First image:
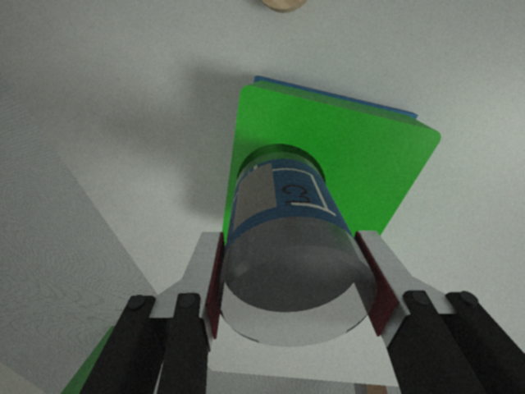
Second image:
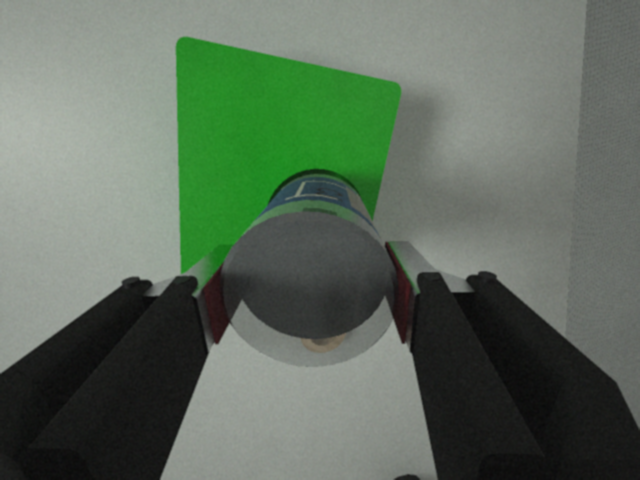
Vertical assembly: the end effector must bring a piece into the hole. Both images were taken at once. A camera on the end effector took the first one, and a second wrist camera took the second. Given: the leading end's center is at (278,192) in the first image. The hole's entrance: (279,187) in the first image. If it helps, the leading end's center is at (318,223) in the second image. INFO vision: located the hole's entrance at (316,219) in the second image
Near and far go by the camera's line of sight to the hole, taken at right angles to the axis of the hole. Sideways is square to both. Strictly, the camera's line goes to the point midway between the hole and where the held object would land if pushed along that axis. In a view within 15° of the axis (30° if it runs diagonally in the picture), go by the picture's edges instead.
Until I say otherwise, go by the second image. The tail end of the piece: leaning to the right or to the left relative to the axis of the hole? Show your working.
Leading end at (318,223)
50 mm back along its center line: (313,257)
If it were straight, that would be at (336,258)
The difference has a component of 20.1 px to the left
At about 2.3 px/mm, that's 20.1 / 2.3 = 8.7 mm
Its tail end leans asin(8.7 / 50) = 10° that way, so its leading end points to the right
So: left

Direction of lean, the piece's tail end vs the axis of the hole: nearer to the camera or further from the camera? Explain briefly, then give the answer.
Leading end at (318,223)
50 mm back along its center line: (313,257)
If it were straight, that would be at (336,258)
The difference has a component of 9.9 px nearer to the camera
At about 2.05 px/mm, that's 9.9 / 2.05 = 4.8 mm
Its tail end leans asin(4.8 / 50) = 6° that way, so its leading end points further from the camera
So: nearer

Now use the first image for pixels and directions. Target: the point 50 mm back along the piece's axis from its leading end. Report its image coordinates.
(286,244)

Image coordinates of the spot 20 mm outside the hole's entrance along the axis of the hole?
(276,202)

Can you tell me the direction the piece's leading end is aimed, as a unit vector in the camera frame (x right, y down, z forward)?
[-0.02, -0.52, 0.85]

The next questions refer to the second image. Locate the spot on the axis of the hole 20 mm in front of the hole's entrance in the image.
(321,230)

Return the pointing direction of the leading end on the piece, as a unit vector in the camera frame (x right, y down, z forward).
[0.03, -0.36, 0.93]

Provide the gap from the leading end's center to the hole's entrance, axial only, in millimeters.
7.0 mm

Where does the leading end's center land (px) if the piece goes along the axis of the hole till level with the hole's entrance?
(316,219)

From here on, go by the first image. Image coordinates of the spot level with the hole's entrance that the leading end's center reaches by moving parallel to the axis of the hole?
(279,187)

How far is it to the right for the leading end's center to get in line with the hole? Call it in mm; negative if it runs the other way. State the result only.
0.0

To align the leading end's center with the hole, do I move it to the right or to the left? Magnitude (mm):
0.0 mm

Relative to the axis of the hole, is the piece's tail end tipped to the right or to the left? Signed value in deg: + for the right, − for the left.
11
